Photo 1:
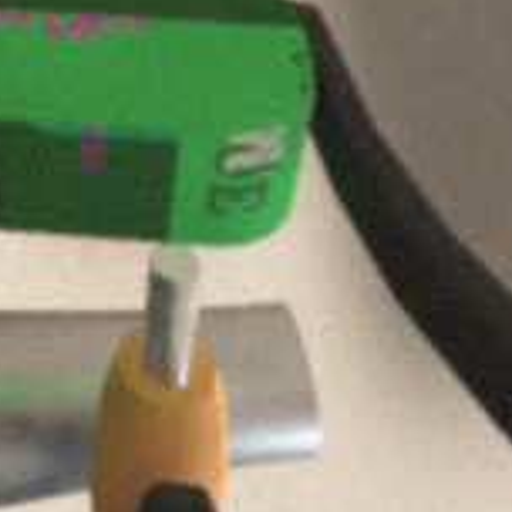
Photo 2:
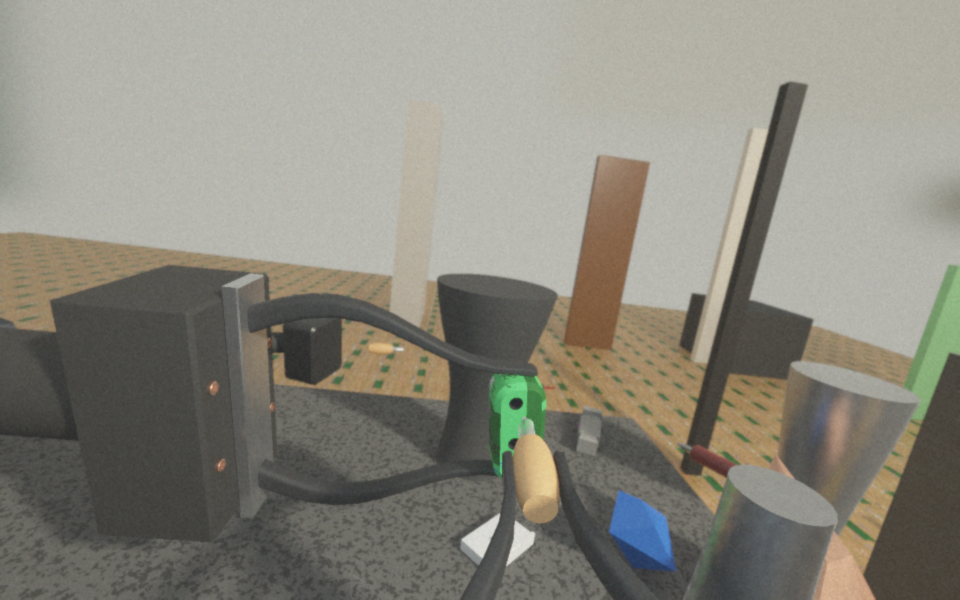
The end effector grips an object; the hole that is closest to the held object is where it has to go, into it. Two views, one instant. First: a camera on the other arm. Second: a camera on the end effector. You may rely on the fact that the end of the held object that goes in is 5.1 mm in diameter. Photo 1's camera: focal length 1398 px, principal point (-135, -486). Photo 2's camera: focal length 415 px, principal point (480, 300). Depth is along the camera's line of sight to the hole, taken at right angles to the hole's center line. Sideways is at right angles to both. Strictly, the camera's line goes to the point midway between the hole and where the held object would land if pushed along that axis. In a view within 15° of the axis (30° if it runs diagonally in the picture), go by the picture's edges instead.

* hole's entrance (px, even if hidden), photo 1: (203, 185)
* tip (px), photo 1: (175, 261)
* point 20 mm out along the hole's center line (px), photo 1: (186, 327)
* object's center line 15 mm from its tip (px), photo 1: (165, 379)
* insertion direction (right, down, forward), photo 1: [-0.01, -0.91, -0.42]
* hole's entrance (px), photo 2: (516, 403)
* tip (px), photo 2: (526, 424)
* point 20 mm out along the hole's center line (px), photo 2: (527, 433)
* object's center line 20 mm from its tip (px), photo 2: (532, 459)
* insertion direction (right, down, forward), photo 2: [-0.13, -0.29, 0.95]
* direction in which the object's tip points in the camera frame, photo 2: [0.01, -0.30, 0.96]
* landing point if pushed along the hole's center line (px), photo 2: (519, 406)
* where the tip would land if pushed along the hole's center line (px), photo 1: (185, 172)
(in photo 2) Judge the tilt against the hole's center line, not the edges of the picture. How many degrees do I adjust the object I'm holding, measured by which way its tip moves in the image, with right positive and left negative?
-7°
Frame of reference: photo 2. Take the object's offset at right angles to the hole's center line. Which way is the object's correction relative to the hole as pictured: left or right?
Left
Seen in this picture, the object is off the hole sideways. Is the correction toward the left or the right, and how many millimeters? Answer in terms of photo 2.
Toward the left, 0.7 mm
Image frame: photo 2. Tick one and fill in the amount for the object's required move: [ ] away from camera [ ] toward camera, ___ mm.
Toward camera, 1.9 mm
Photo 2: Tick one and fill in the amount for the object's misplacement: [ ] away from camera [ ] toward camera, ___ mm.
Away from camera, 1.9 mm
